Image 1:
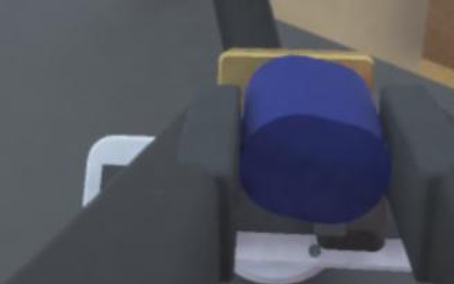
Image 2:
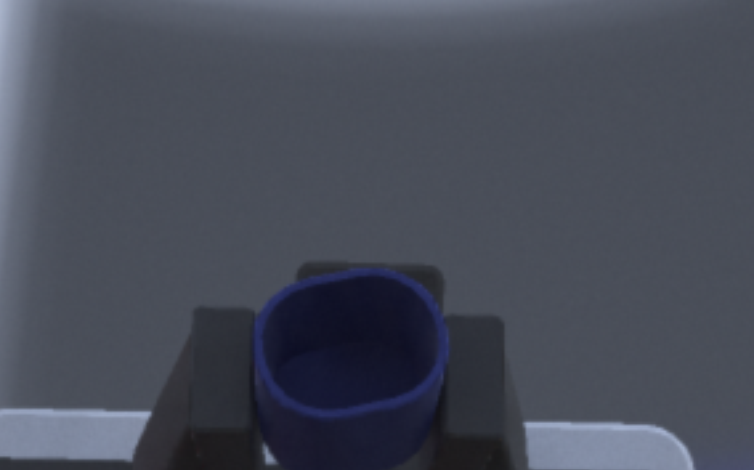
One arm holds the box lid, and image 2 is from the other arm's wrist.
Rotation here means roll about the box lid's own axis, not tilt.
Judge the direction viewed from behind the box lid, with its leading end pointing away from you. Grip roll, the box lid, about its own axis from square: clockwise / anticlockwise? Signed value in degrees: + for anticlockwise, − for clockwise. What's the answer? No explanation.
-15.0
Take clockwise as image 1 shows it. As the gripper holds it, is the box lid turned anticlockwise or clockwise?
Clockwise
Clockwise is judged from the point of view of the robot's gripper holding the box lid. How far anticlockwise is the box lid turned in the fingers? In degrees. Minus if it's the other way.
-15.0
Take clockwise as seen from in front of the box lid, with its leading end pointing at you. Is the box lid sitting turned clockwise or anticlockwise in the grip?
Anticlockwise
